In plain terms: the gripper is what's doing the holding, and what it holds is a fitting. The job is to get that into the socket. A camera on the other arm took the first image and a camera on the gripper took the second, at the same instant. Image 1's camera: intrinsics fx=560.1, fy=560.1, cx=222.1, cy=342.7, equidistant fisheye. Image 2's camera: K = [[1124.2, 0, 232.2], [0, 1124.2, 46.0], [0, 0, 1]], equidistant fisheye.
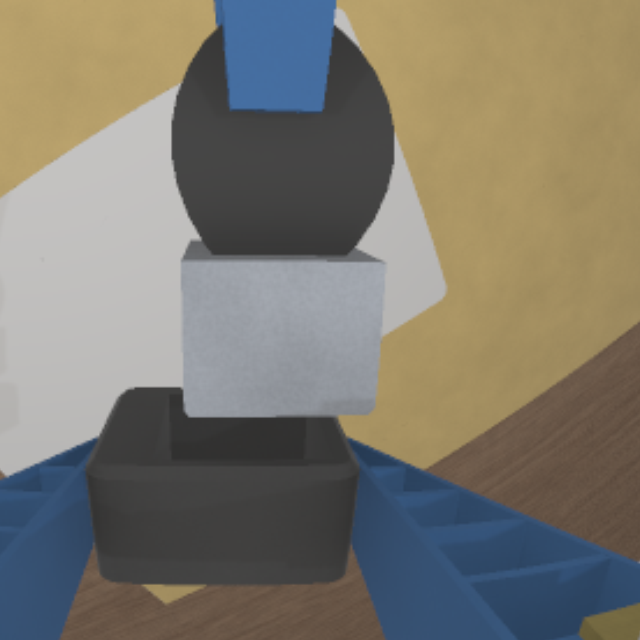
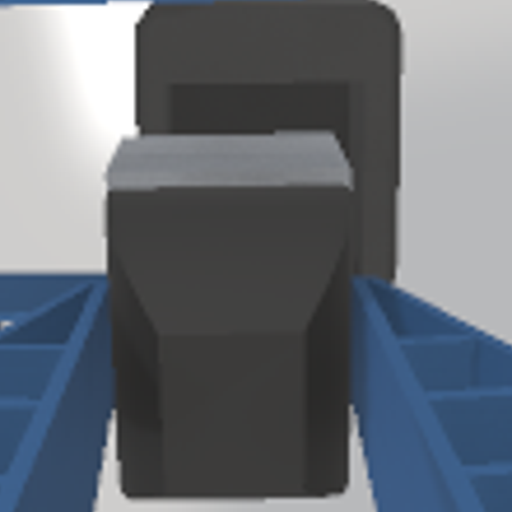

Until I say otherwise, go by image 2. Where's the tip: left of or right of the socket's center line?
left

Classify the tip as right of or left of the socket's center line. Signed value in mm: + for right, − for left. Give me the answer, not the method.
-6

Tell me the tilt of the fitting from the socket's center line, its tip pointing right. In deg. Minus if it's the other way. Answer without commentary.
0

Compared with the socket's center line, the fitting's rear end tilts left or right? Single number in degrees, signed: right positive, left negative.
0

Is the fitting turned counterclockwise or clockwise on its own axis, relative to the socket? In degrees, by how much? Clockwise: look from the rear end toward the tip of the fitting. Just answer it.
counterclockwise, 1 degree

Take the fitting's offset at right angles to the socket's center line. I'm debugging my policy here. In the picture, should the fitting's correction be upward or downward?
Upward

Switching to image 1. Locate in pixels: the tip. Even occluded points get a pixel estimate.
(271, 385)

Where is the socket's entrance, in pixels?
(240, 422)

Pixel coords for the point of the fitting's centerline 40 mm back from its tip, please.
(275, 172)

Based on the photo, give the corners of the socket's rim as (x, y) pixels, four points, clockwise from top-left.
(168, 394), (308, 393), (333, 458), (152, 459)

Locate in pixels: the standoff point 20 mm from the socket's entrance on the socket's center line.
(241, 329)

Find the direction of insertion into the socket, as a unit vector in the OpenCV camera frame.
[0.00, 0.96, 0.28]

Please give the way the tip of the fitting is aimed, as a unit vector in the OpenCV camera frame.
[0.00, 0.96, 0.28]

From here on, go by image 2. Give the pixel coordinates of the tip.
(229, 233)

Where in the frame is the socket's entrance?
(263, 182)

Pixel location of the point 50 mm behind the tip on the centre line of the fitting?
(231, 354)

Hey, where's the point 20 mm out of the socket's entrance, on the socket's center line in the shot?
(268, 213)

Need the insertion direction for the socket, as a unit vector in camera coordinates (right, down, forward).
[-0.01, -0.11, 0.99]

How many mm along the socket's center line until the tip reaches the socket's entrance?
10 mm

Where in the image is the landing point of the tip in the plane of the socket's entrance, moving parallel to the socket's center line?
(229, 216)

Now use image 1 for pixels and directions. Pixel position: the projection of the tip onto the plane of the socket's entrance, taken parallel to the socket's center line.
(270, 434)

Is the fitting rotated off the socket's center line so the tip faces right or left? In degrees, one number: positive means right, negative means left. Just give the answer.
0
